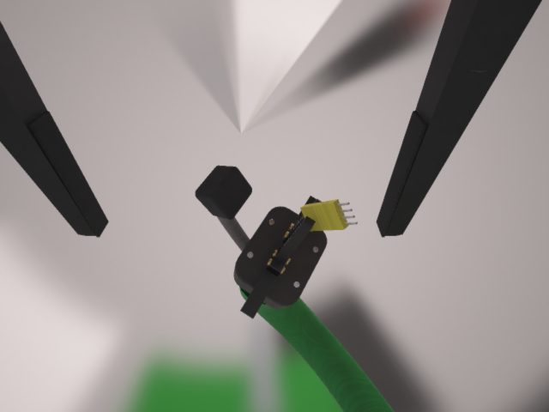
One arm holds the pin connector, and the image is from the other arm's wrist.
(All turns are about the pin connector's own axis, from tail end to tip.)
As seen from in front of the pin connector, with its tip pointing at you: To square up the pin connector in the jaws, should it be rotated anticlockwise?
Yes

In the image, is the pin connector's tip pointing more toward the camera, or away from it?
Toward

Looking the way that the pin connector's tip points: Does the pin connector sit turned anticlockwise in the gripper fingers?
Yes

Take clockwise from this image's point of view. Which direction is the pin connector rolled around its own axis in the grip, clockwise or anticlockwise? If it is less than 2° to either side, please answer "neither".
Clockwise

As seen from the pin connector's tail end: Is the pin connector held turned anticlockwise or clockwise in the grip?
Anticlockwise
